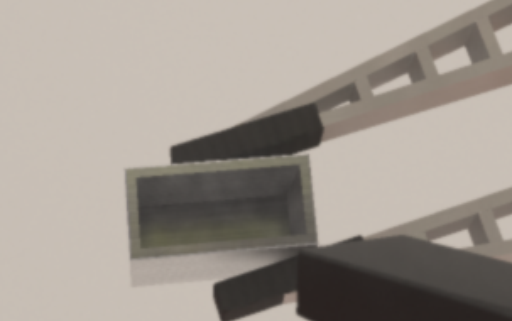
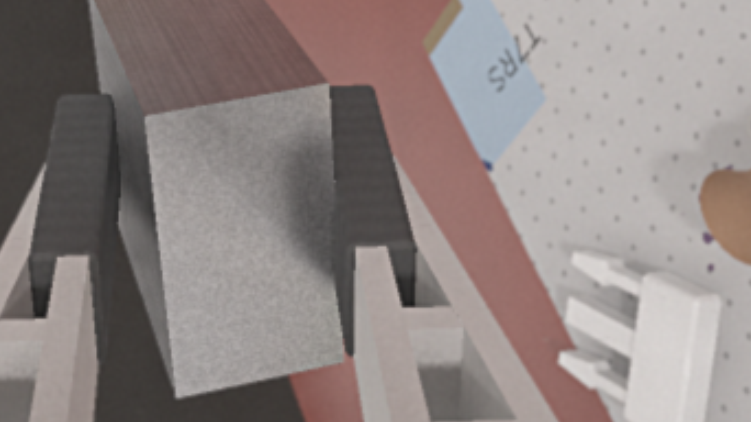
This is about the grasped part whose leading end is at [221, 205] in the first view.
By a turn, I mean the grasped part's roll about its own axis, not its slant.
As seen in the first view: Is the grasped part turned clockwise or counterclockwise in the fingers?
Clockwise
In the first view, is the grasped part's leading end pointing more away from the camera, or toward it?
Toward
